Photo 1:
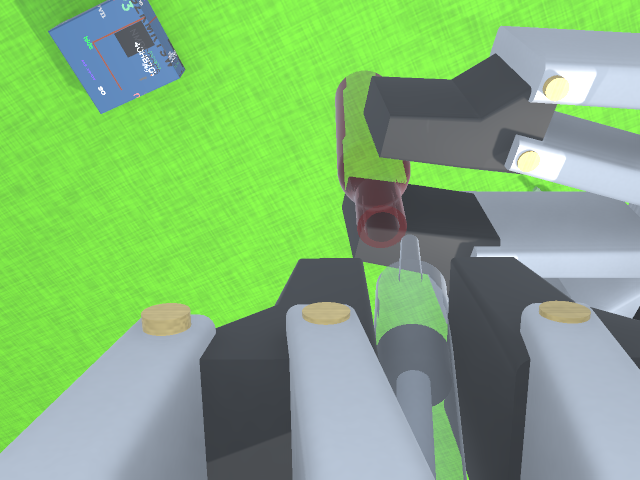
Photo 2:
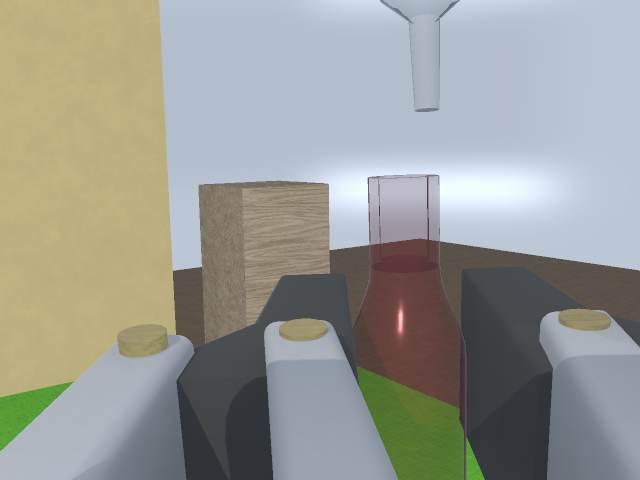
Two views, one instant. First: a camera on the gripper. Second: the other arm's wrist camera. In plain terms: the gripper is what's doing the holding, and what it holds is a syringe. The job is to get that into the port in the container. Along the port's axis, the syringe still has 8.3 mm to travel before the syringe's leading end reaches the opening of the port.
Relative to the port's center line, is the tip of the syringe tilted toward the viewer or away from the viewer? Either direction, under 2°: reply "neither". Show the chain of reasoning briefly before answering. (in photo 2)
If it were straight, the syringe would be seen about 93° from end-on
It's seen about 99° from end-on
Its back end leans 99 - 93 = 6° away from the viewer, so its tip points toward the viewer
So: Toward

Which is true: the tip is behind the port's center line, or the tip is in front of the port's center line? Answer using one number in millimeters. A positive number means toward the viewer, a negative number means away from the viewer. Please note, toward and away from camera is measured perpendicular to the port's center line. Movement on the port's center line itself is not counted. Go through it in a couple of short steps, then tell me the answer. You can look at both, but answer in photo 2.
Photo 2: tip at [427, 110], port at [403, 176]
Photo 1: tip at [409, 242], port at [381, 227]
Let g be the gap along the axis, d the offset away from photo 2's camera, and s the offset to the right in photo 2
s ≈ 3.2 mm
In photo 2 it looks 8.2 mm out along the axis: 1.0 g + 0.05 d = 8.2
In photo 1 it looks 4.5 mm across the axis (right is positive): -0.88 d + 0.48 s = 4.5
Solving: g = 8.4 mm, d = -3.4 mm
So: +3.4

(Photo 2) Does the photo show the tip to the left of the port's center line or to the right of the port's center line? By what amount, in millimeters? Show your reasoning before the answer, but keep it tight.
Tip at [427, 110], port at [403, 176]
Gap along the axis ≈ 8.3 mm
Pushed straight in, it lands at [427, 176]
Its miss has a component of 24.8 px to the right
Scale that way ≈ 7.77 px/mm
Offset = 24.8 / 7.77 = 3.2 mm
So: 3.2 mm right
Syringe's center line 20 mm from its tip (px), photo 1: [411, 311]
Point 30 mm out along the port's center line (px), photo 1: [396, 330]
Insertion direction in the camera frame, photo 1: [0.01, -0.54, 0.84]
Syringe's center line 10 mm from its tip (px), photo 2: [424, 29]
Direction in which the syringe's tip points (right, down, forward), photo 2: [0.04, 1.00, 0.05]
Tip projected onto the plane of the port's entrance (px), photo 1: [404, 218]
